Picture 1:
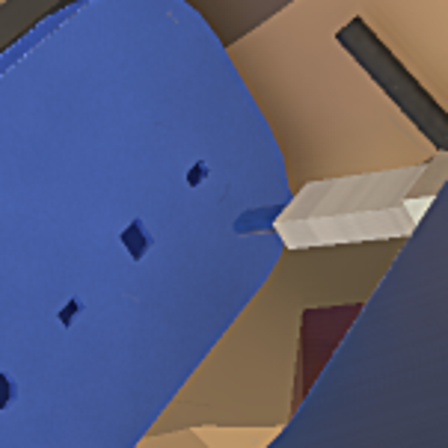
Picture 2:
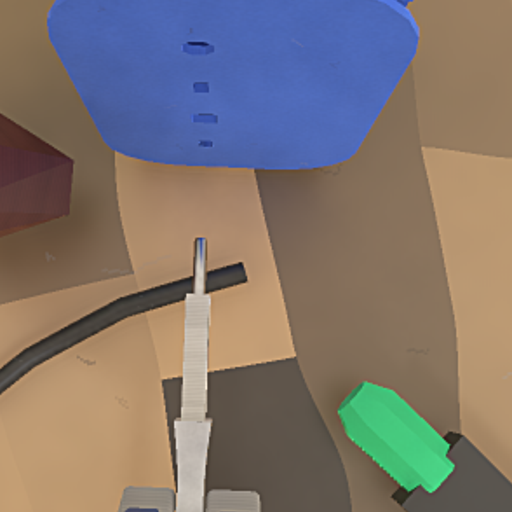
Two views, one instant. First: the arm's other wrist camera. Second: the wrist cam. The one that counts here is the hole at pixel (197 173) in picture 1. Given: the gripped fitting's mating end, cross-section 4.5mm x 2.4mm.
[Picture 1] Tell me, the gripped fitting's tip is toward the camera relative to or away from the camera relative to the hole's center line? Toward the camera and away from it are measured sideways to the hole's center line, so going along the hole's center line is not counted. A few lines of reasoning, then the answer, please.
Picture 1: tip at (241, 222), hole at (197, 173)
Picture 2: tip at (201, 239), hole at (205, 143)
Let g be the gap along the axis, d the offset away from picture 1's camera, and s the offset downward in picture 1
s ≈ 7.9 mm
In picture 1 it looks 4.7 mm out along the axis: 0.66 g + 0.75 d - 0.02 s = 4.7
In picture 2 it looks 17.7 mm out along the axis: 0.95 g + 0.26 d - 0.14 s = 17.7
Solving: g = 23.7 mm, d = -14.4 mm
Answer: toward
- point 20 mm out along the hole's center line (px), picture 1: (287, 158)
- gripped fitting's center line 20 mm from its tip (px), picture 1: (350, 208)
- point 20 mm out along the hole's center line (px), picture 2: (201, 235)
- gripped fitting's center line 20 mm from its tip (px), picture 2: (196, 346)
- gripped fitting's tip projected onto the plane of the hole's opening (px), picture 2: (207, 118)
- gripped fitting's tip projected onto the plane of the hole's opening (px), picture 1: (134, 236)
